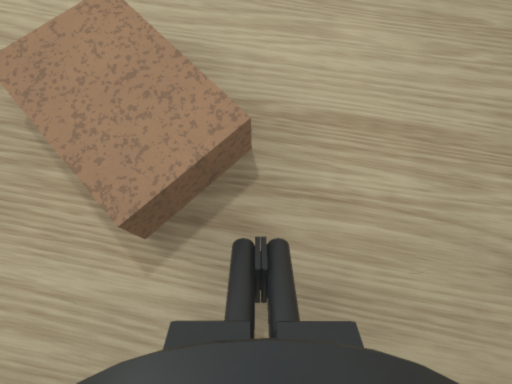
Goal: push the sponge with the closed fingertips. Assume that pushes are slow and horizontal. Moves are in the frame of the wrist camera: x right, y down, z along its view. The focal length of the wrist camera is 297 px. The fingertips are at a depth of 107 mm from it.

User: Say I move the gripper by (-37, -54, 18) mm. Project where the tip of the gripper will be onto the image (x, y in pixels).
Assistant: (171, 116)

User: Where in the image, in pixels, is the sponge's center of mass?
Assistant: (126, 107)

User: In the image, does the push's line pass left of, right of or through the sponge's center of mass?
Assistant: Right of it

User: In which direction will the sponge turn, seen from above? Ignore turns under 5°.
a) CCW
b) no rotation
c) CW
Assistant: a
